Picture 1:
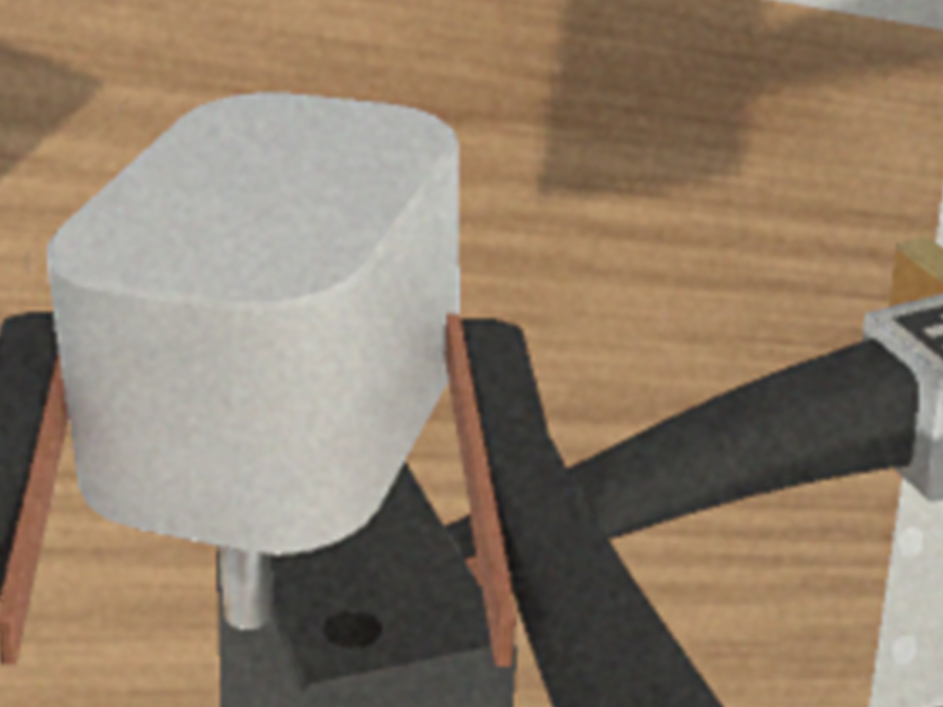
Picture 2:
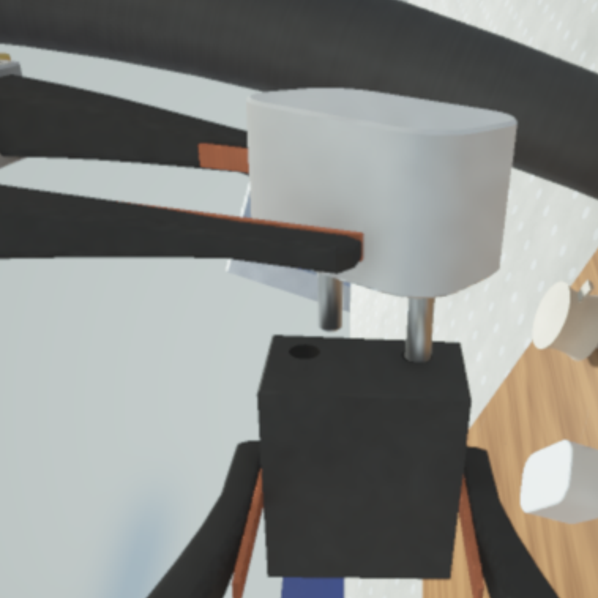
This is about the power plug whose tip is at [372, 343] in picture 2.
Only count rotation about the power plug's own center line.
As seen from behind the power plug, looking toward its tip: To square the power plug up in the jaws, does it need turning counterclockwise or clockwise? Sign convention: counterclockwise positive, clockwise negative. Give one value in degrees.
22
